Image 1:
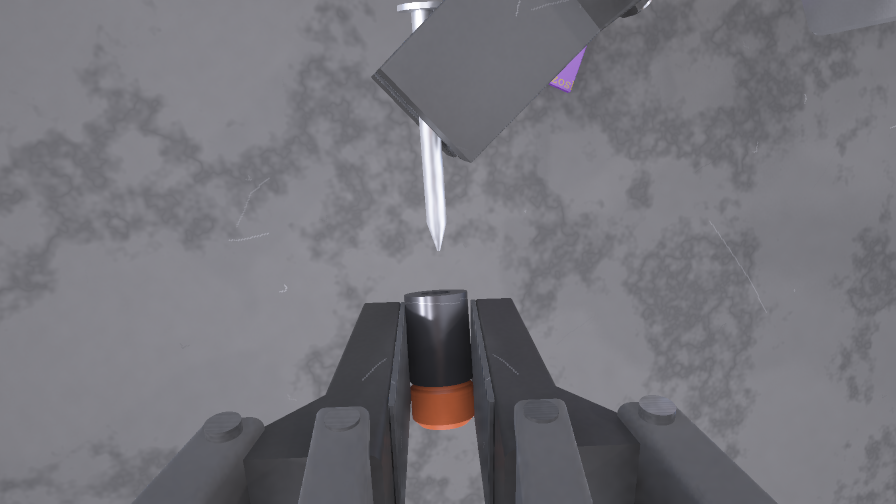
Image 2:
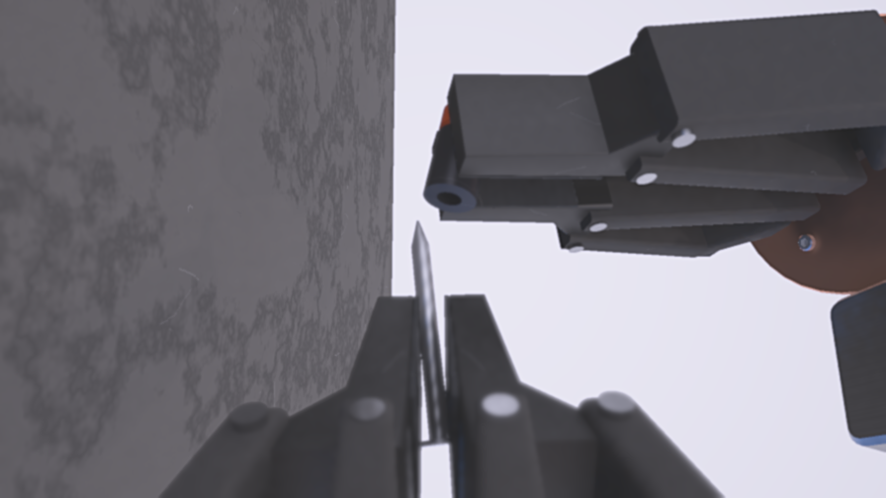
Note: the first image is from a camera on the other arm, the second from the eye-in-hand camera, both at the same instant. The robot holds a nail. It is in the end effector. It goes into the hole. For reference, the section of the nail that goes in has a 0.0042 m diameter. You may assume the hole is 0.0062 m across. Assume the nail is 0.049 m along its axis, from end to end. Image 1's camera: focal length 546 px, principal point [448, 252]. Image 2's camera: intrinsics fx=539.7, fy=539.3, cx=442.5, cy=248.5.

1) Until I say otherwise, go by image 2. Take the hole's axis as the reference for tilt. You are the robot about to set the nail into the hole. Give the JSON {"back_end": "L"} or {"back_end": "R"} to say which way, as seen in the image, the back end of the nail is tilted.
{"back_end": "R"}
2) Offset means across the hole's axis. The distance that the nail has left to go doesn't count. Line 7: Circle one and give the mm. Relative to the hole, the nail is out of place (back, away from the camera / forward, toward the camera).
Forward, toward the camera, 2 mm
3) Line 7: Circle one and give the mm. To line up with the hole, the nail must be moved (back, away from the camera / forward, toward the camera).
Back, away from the camera, 2 mm
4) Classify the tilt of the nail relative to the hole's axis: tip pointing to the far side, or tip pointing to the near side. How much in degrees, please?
near side, 1°
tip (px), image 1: [438, 250]
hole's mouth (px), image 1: [435, 292]
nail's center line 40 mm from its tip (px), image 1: [425, 54]
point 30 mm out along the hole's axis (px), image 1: [425, 146]
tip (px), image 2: [417, 220]
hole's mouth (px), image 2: [449, 198]
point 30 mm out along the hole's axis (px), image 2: [423, 316]
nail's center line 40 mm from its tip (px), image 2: [435, 399]
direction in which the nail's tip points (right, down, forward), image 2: [-0.11, -0.92, 0.37]
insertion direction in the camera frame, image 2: [0.19, -0.89, 0.42]
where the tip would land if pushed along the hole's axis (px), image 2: [425, 189]
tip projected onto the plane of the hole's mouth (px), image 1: [441, 289]
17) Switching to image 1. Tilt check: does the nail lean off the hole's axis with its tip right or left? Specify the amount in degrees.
0°
